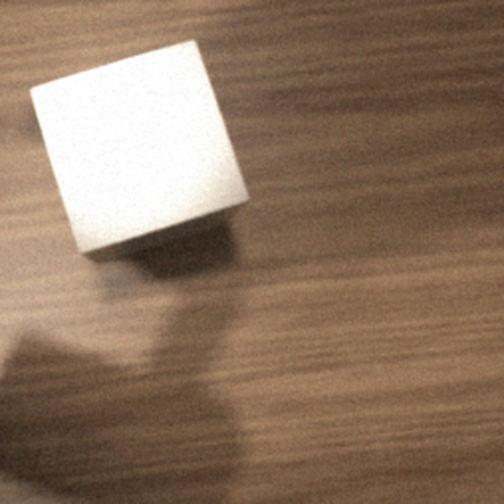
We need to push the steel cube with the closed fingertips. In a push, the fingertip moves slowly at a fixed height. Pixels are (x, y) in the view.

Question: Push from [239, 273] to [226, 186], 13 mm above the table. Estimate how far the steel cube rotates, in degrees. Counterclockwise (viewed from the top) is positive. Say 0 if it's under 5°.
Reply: 33
